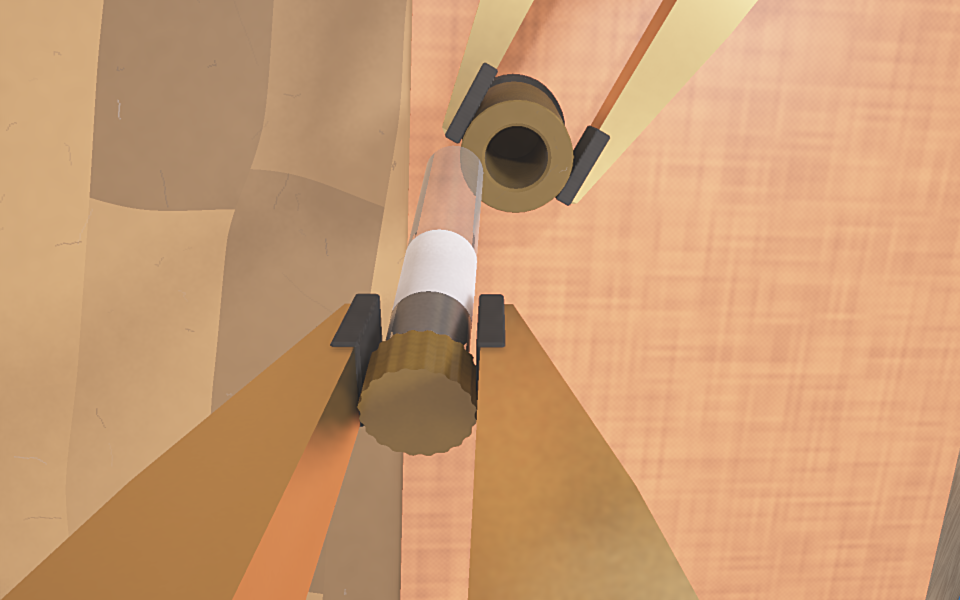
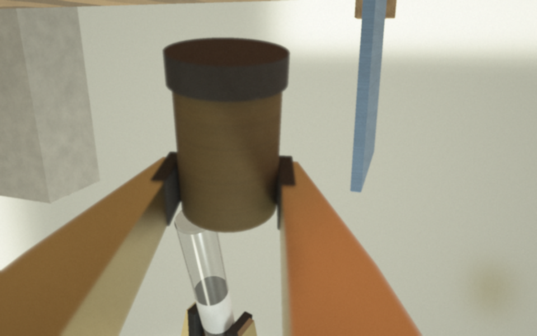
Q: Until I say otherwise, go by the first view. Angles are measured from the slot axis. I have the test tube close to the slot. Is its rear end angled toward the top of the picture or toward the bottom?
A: Bottom

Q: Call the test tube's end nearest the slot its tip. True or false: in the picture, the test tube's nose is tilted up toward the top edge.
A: True

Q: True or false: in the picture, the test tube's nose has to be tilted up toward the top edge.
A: False

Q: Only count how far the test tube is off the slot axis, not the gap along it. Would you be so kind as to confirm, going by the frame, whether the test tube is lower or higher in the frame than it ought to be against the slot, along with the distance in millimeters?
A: Lower, 0.8 mm

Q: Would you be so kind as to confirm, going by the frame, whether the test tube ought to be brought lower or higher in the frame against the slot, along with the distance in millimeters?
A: Higher, 0.8 mm

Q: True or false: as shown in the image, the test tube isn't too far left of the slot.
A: False
